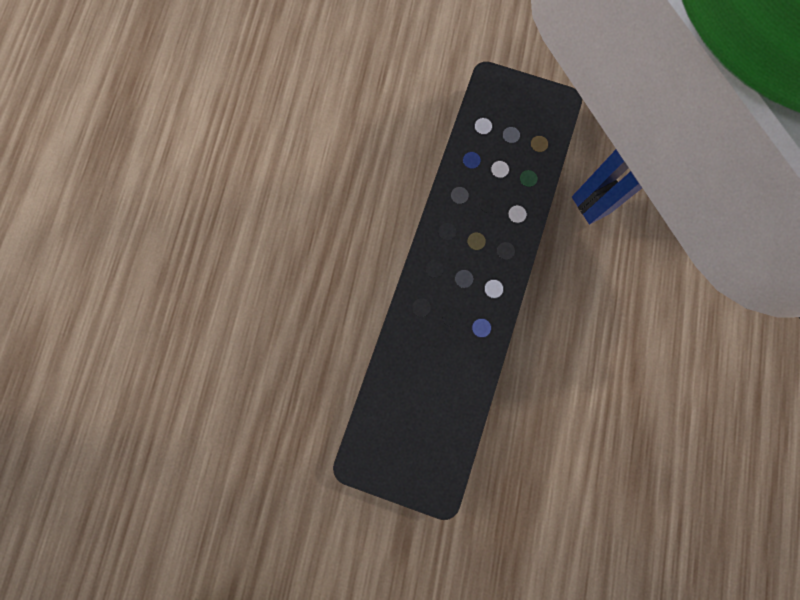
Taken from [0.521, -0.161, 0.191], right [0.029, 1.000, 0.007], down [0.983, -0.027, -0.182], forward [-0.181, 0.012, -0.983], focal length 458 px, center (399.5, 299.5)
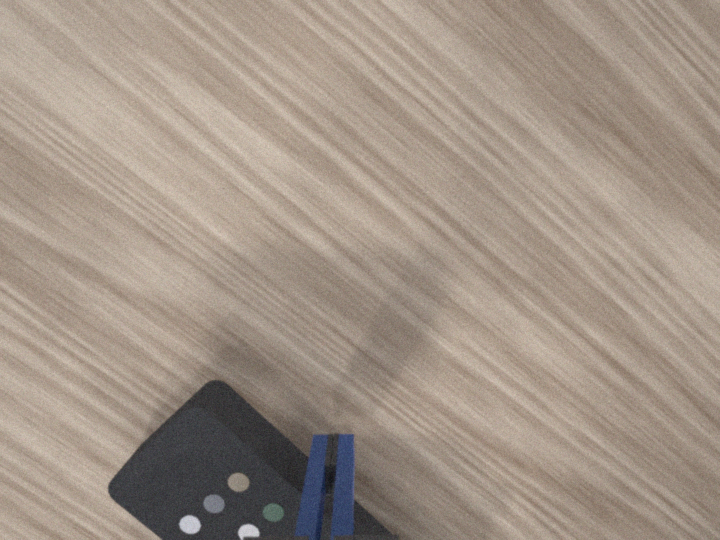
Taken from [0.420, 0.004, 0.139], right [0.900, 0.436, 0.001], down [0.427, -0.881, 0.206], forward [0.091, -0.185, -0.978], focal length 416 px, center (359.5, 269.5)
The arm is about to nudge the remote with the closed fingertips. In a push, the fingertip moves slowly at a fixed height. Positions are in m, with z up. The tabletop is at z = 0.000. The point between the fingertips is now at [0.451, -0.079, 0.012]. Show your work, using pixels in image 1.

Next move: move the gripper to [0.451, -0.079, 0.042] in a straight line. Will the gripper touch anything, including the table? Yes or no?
Path of the gripper's tip: [590, 205] to [626, 172]
Height above the table: 0.012 m to 0.042 m
Nothing is in the way.
Answer: No
